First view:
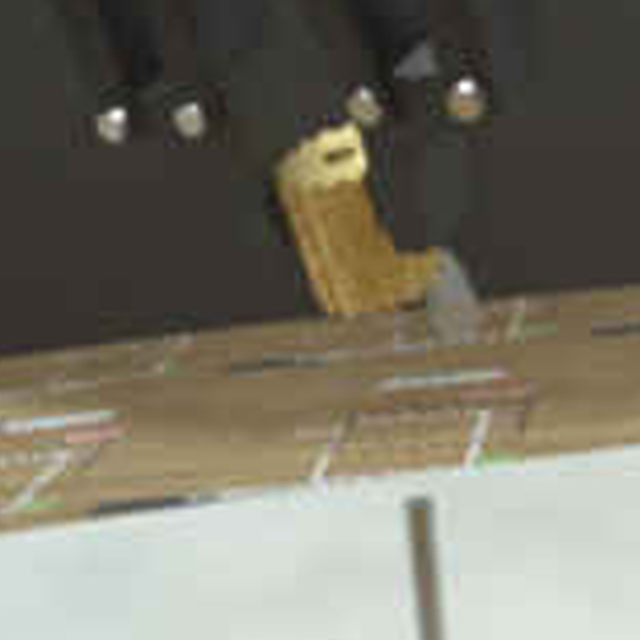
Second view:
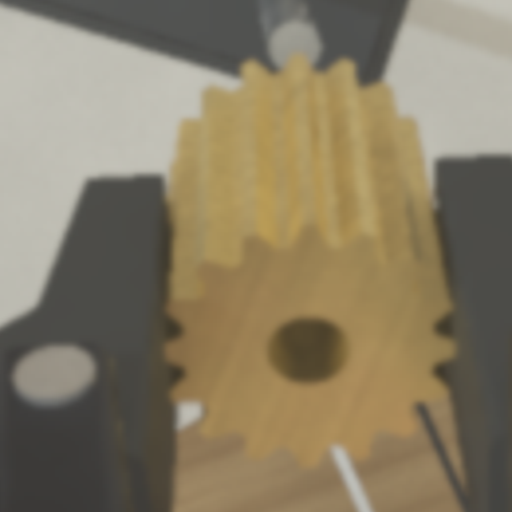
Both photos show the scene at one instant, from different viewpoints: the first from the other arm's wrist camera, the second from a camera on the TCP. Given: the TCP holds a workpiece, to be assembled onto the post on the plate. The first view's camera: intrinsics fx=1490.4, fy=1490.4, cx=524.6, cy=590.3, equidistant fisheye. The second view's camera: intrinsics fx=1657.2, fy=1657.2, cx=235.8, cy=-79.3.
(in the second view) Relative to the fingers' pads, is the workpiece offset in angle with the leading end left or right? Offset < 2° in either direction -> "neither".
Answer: neither
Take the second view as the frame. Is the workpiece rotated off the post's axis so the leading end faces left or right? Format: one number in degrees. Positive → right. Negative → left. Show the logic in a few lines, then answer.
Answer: Leading end at (297, 164)
20 mm back along its center line: (307, 325)
If it were straight, that would be at (317, 244)
The difference has a component of 8.3 px left
At about 14.87 px/mm, that's 8.3 / 14.87 = 0.6 mm
Its back end leans asin(0.6 / 20) = 2° that way, so its leading end points right
So: 2
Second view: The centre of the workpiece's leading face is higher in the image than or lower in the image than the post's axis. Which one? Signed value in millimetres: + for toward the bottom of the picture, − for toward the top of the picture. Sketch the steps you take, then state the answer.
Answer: Leading end at (297, 164), post at (294, 47)
Gap along the axis ≈ 38.2 mm
Pushed straight on, it lands at (272, 64)
Its miss has a component of 16.7 px toward the bottom of the picture
Scale that way ≈ 9.69 px/mm
Offset = 16.7 / 9.69 = 1.7 mm
So: 1.7
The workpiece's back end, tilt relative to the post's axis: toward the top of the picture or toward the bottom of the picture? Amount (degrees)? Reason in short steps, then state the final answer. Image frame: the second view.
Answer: Leading end at (297, 164)
20 mm back along its center line: (307, 325)
If it were straight, that would be at (317, 244)
The difference has a component of 85.8 px toward the bottom of the picture
At about 14.39 px/mm, that's 85.8 / 14.39 = 6.0 mm
Its back end leans asin(6.0 / 20) = 17° that way, so its leading end points toward the top of the picture
So: Down, 17°
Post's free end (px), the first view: (418, 502)
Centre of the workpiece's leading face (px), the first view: (380, 281)
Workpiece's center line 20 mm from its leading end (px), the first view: (344, 169)
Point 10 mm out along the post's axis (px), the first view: (413, 446)
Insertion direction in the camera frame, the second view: [-0.03, -0.12, 0.99]
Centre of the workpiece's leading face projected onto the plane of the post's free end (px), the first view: (402, 504)
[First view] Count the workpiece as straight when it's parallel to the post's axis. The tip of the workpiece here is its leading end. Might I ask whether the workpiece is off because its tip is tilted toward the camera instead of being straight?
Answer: No
